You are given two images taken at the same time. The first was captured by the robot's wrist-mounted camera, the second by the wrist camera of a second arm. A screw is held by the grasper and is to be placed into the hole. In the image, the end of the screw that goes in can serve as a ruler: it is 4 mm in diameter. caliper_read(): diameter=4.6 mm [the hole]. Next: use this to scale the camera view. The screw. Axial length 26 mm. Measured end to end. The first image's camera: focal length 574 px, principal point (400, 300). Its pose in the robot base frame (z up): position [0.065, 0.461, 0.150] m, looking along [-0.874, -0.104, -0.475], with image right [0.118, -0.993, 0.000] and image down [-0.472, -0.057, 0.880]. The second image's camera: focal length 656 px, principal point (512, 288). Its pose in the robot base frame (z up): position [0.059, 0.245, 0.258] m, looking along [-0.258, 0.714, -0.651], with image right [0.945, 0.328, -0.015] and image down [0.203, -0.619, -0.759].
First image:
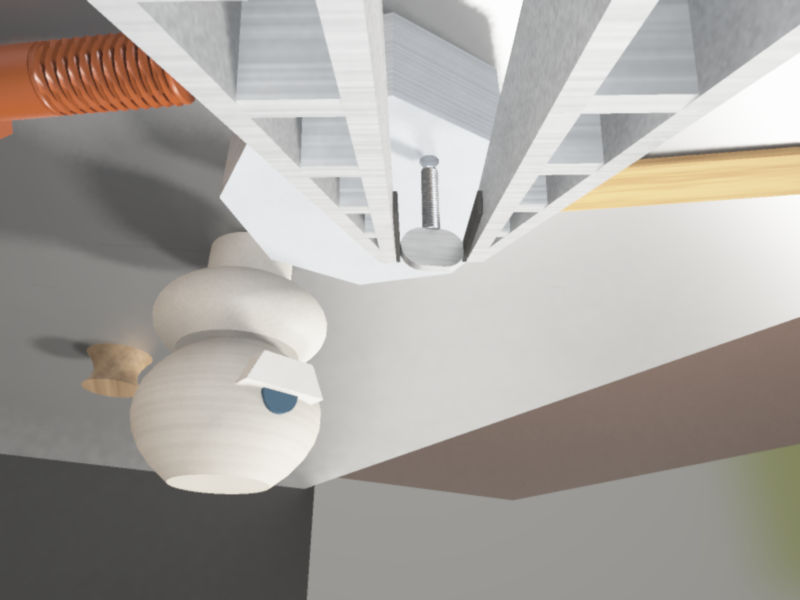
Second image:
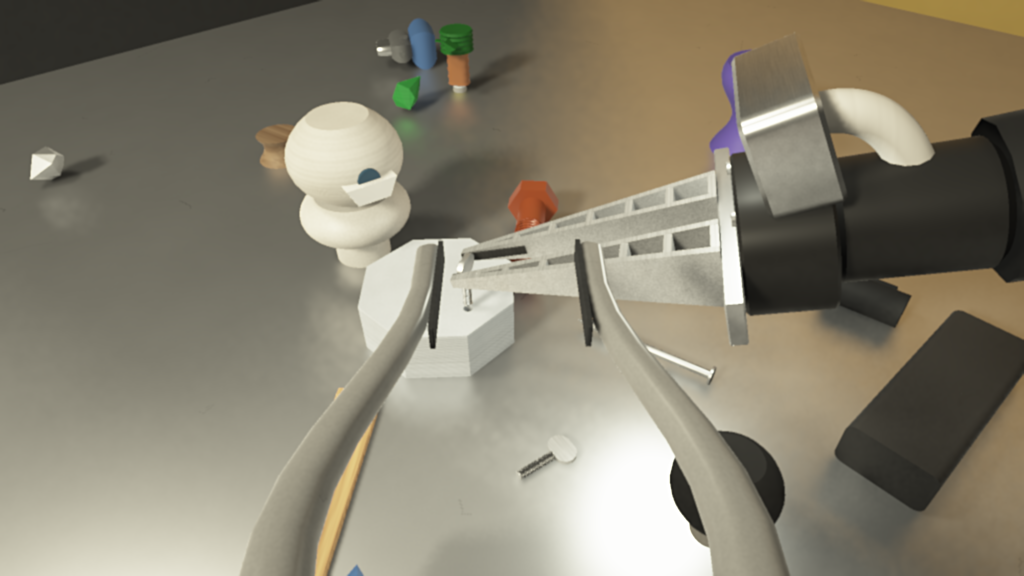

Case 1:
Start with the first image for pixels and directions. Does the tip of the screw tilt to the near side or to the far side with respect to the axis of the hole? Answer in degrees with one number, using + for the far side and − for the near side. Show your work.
If it were straight, the screw would be seen about 49° from end-on
It's seen about 49° from end-on
Its tail end leans 49 - 49 = 0°
Final answer: 0
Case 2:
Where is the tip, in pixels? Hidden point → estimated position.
(429, 171)
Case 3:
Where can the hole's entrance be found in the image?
(429, 161)
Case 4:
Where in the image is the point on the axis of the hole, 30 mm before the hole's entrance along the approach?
(432, 275)
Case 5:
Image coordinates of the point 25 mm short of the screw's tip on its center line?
(432, 265)
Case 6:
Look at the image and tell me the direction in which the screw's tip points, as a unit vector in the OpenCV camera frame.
[0.00, -0.88, 0.48]
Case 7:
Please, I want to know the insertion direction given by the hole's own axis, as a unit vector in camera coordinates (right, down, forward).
[0.00, -0.88, 0.48]
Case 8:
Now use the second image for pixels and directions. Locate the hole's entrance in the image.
(468, 308)
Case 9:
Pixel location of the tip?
(468, 303)
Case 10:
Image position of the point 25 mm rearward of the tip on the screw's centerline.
(464, 259)
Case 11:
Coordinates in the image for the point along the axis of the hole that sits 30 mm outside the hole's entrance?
(463, 255)
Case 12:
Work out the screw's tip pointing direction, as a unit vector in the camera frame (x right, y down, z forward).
[0.01, 0.76, 0.65]
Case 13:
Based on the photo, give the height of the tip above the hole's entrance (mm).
2.8 mm
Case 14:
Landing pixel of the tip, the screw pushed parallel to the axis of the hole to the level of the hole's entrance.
(468, 308)
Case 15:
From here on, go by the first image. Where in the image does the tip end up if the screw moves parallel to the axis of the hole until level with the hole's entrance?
(429, 161)
